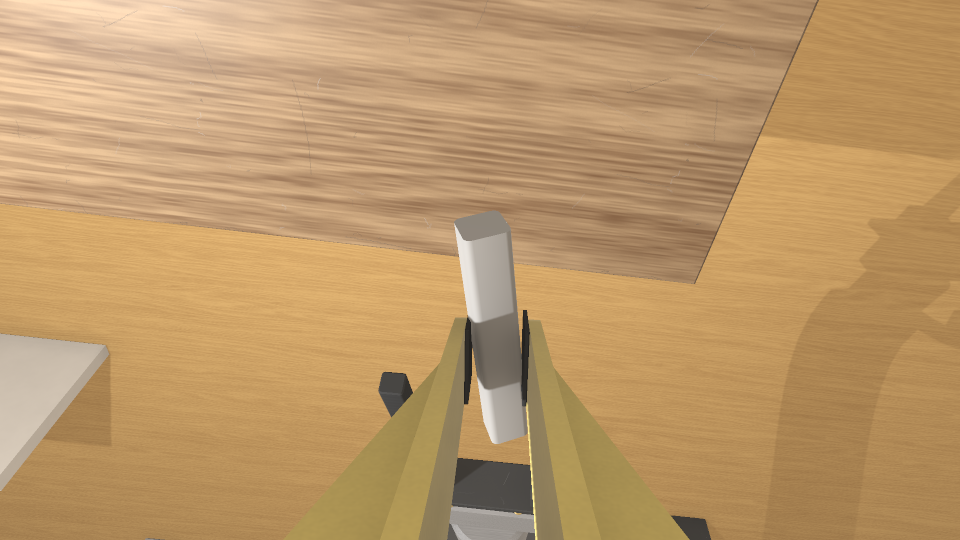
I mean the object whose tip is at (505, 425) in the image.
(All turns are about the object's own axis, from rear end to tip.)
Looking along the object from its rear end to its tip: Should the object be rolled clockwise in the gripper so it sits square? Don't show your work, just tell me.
Yes
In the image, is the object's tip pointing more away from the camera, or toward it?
Away
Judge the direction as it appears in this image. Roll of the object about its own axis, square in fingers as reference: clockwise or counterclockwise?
Counterclockwise
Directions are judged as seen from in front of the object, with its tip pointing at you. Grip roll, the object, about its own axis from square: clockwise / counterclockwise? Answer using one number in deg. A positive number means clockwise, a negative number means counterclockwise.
+19
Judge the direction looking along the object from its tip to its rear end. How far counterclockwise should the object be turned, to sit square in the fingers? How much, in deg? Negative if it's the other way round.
+19
